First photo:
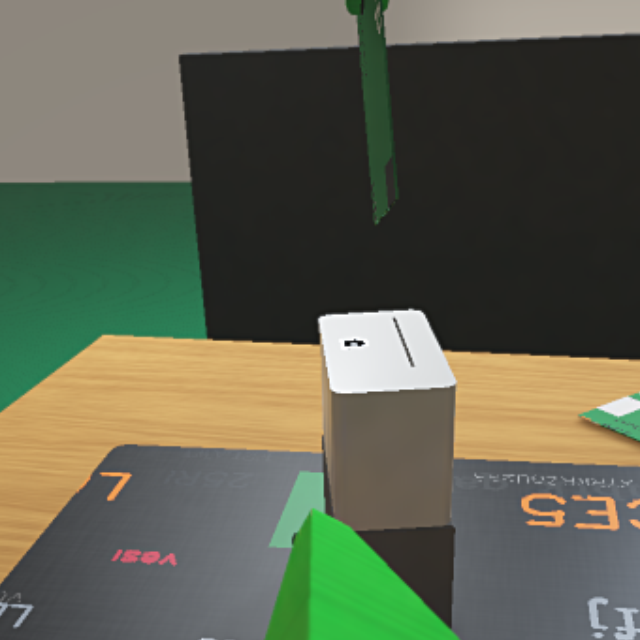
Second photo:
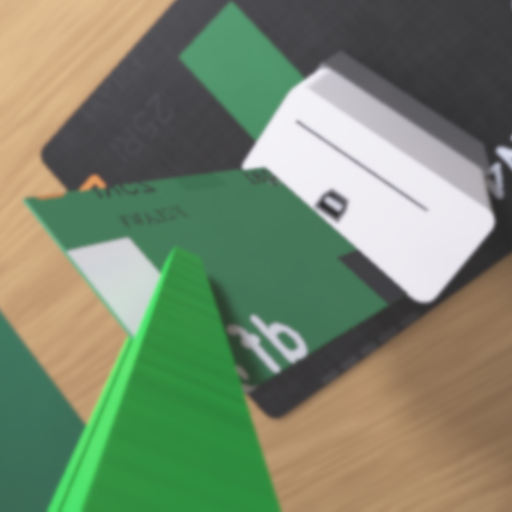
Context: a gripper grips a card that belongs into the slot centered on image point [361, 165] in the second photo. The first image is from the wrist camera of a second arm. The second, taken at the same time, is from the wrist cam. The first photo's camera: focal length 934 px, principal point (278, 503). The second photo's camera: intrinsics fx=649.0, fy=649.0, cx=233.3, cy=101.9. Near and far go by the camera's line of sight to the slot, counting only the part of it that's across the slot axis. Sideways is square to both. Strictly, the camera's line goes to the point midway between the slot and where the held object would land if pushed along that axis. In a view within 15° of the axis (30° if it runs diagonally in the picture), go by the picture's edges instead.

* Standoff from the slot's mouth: 45.7 mm
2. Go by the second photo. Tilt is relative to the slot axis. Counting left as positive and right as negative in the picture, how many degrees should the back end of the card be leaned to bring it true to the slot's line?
-21°
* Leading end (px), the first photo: (385, 213)
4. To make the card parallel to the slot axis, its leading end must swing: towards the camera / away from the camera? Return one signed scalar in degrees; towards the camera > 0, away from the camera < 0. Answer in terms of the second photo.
1
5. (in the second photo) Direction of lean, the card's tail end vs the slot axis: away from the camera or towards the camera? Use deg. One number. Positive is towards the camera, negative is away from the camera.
1
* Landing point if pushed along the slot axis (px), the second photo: (352, 180)
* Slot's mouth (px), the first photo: (402, 340)
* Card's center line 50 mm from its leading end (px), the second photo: (224, 259)
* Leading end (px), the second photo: (331, 225)
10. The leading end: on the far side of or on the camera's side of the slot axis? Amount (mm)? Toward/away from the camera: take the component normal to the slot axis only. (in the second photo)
Far side, 6.2 mm
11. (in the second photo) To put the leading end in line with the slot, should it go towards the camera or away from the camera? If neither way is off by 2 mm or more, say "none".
Towards
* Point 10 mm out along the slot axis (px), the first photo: (403, 313)
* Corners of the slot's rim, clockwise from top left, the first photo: (392, 317), (395, 317), (415, 366), (411, 366)
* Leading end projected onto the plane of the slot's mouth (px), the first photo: (385, 341)
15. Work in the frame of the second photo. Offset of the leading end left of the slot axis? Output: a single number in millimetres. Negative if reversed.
0.7
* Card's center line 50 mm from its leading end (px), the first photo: (372, 58)
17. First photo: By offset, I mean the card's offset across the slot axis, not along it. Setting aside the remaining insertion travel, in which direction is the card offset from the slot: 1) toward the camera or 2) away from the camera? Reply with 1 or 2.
1
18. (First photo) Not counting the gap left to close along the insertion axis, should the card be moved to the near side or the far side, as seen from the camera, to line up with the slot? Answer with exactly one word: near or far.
far
